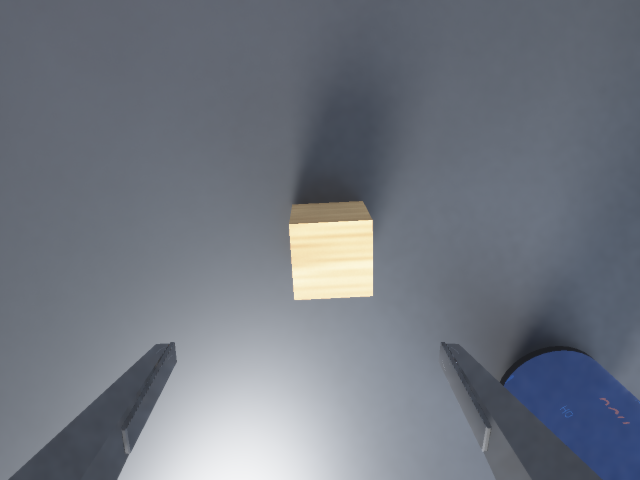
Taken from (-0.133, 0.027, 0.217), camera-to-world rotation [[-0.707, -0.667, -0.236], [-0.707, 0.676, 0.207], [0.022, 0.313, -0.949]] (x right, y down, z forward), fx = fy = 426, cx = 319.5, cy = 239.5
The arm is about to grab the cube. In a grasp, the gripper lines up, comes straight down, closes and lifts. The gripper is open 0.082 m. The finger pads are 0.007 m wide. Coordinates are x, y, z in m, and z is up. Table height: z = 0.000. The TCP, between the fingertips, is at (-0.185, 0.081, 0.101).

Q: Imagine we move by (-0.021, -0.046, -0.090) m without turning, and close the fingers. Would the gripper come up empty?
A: Yes

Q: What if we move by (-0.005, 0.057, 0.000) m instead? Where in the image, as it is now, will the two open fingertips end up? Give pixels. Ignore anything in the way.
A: (80, 466) and (321, 464)

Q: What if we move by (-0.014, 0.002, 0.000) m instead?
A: (206, 383) and (461, 382)
